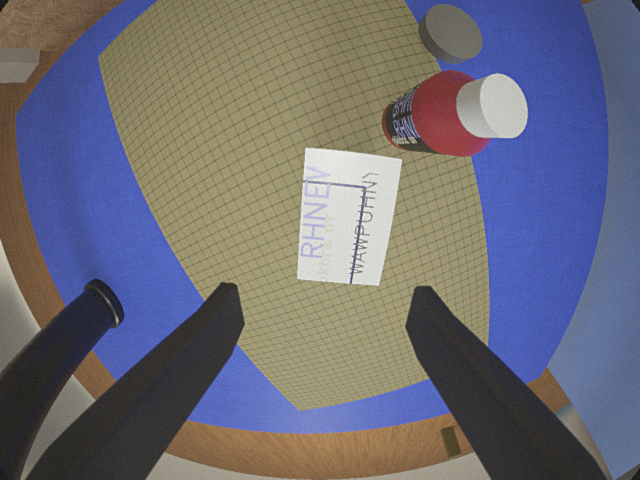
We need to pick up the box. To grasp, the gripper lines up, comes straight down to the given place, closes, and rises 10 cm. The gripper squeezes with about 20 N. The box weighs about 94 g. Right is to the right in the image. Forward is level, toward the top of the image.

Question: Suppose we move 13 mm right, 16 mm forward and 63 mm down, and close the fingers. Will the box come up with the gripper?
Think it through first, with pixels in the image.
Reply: Open fingertips: (292, 219) and (402, 221)
Their height above the table: 88 mm
Way in: clear.
The fingers overlap it by 5 mm from their tips.
Width at the pads: 52 mm
Once gripped, the pads press on it about 5° from head-on.
Weight: about 94 g
Center of mass: (342, 203), 1 mm horizontally from the middle of where it's gripped
The pads can hold that.
Answer: Yes

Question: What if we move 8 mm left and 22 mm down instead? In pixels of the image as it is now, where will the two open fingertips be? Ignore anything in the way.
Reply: (240, 277) and (380, 280)

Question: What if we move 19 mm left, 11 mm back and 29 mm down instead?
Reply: (227, 287) and (353, 291)

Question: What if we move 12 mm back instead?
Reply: (246, 328) and (403, 331)

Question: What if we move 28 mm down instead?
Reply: (258, 271) and (393, 273)

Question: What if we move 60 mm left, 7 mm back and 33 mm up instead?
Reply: (96, 346) and (232, 387)

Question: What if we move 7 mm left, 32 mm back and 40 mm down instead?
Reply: (259, 308) and (369, 311)

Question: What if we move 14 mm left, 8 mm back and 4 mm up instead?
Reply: (209, 324) and (373, 332)

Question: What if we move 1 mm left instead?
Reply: (238, 305) and (406, 308)
